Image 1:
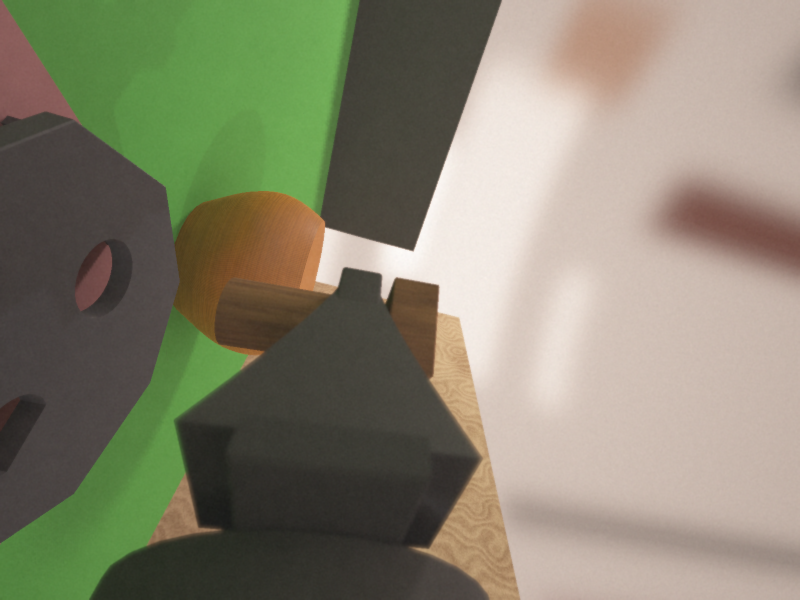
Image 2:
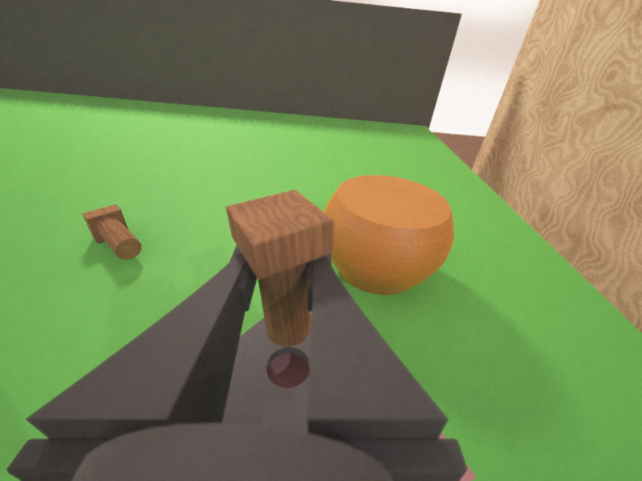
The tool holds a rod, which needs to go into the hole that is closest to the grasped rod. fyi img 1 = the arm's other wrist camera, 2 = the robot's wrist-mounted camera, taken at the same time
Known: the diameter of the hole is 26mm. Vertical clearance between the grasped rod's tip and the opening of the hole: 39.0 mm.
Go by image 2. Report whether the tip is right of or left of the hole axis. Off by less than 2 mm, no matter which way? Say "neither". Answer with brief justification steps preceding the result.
Tip at (288, 327), hole at (288, 366)
Gap along the axis ≈ 39.0 mm
Pushed straight in, it lands at (287, 369)
Its miss has a component of 0.6 px left
Scale that way ≈ 1.7 px/mm
Offset = 0.6 / 1.7 = 0.4 mm
Answer: neither
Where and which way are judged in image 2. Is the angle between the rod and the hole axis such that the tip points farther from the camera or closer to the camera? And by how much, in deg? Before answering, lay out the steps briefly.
If it were straight, the rod would be seen about 38° from end-on
It's seen about 39° from end-on
Its back end leans 39 - 38 = 1° farther from the camera, so its tip points closer to the camera
Answer: closer, 1°
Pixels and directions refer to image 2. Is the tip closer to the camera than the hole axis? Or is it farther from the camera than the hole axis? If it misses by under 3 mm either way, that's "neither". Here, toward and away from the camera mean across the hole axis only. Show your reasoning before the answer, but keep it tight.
Image 2: tip at (288, 327), hole at (288, 366)
Image 1: tip at (229, 311), hole at (106, 278)
Let g be the gap along the axis, d the offset away from image 2's camera, and s the offset to the right in image 2
s ≈ -0.3 mm
In image 2 it looks 18.1 mm out along the axis: 0.51 g + 0.86 d = 18.1
In image 1 it looks 32.9 mm out along the axis: 0.87 g + 0.35 d + 0.35 s = 32.9
Solving: g = 38.7 mm, d = -1.9 mm
Answer: neither
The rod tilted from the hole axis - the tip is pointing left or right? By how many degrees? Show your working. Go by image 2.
Tip at (288, 327)
50 mm back along its center line: (281, 248)
If it were straight, that would be at (290, 250)
The difference has a component of 9.5 px left
At about 2.45 px/mm, that's 9.5 / 2.45 = 3.9 mm
Its back end leans asin(3.9 / 50) = 4° that way, so its tip points right
Answer: right, 4°
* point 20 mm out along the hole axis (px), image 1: (172, 293)
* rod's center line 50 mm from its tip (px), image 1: (377, 335)
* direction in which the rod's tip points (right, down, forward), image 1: [-0.98, -0.17, -0.12]
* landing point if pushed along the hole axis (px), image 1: (101, 281)
